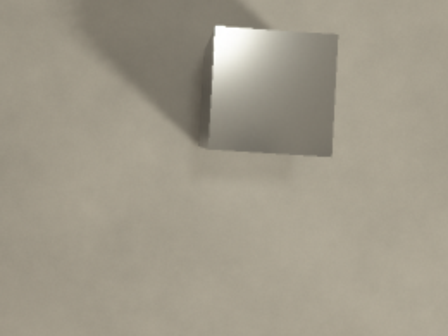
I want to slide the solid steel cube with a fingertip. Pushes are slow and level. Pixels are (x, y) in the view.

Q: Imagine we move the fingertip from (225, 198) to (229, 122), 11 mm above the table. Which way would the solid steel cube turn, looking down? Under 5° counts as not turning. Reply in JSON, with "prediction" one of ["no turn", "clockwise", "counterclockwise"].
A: {"prediction": "clockwise"}
